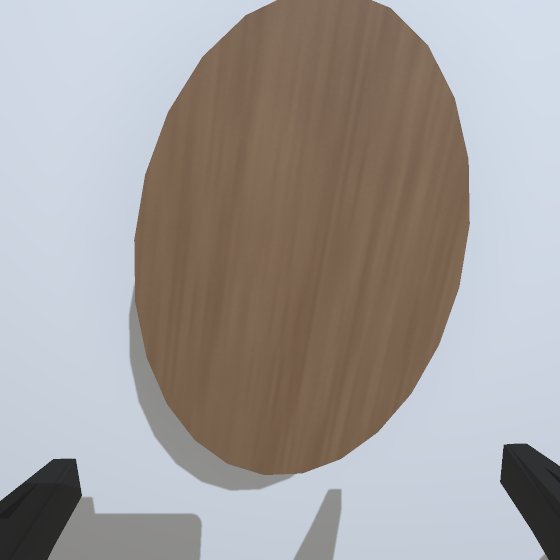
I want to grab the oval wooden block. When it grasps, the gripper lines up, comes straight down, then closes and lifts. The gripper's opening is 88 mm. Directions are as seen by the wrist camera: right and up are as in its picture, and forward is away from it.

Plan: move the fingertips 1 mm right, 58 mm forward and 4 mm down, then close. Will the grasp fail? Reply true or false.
true
